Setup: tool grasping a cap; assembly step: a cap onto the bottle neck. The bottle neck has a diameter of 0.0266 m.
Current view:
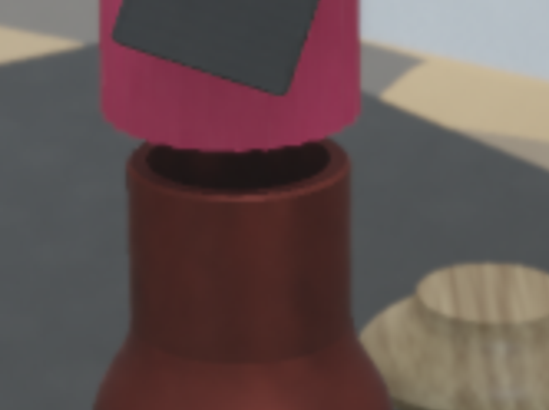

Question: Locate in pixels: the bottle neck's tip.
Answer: (238, 157)

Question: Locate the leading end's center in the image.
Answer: (231, 107)

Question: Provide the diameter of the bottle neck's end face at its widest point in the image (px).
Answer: 216

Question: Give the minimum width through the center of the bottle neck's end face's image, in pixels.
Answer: 73

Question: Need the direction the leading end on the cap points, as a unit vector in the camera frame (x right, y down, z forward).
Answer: [0.02, 0.98, 0.18]

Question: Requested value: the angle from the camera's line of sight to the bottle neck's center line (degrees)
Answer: 70

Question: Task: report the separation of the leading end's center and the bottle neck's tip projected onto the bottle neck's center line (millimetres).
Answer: 4.4

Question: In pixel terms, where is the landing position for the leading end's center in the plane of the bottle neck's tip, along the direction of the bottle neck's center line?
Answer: (231, 142)

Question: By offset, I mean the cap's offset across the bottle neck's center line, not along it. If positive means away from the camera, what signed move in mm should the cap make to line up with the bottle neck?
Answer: -5.3 mm

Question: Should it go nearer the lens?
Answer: Yes

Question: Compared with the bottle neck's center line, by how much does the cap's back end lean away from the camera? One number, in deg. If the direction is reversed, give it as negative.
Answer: 0

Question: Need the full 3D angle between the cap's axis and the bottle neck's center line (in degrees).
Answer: 0
